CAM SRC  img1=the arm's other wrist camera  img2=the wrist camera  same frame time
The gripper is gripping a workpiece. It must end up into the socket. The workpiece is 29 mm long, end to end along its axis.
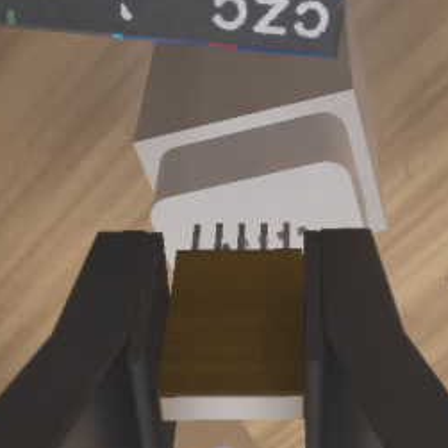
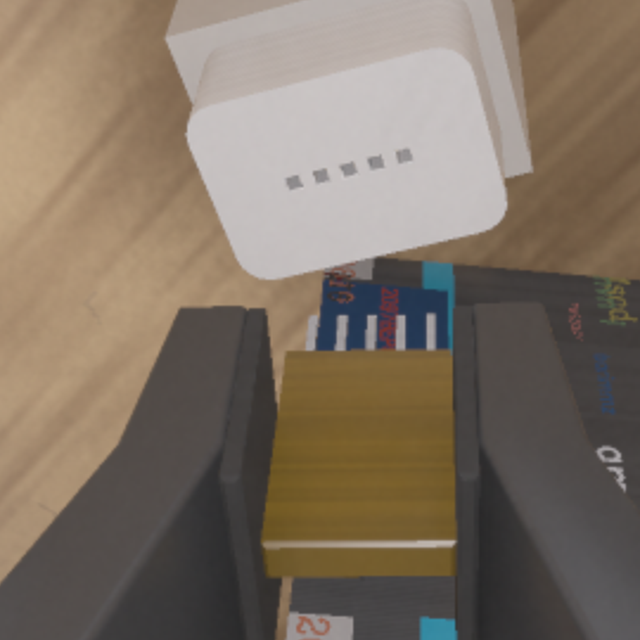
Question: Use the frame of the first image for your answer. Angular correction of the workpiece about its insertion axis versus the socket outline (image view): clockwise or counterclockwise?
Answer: counterclockwise
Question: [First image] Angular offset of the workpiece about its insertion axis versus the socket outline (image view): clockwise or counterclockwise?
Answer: clockwise
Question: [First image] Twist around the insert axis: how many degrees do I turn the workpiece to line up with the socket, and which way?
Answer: 14°, counterclockwise
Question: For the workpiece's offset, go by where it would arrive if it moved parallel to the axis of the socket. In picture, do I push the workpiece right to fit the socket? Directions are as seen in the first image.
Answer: Yes
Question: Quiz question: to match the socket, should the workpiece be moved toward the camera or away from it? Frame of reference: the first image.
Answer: Away from it
